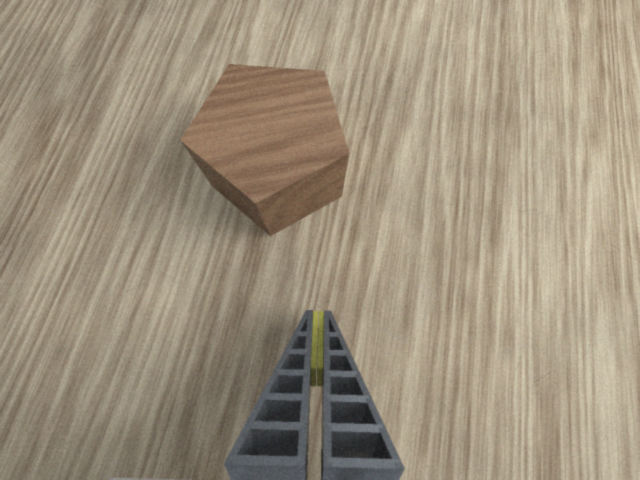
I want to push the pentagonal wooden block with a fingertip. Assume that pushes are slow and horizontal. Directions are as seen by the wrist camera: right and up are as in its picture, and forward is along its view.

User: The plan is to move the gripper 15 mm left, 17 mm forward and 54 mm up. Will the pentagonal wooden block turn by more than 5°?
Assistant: No.
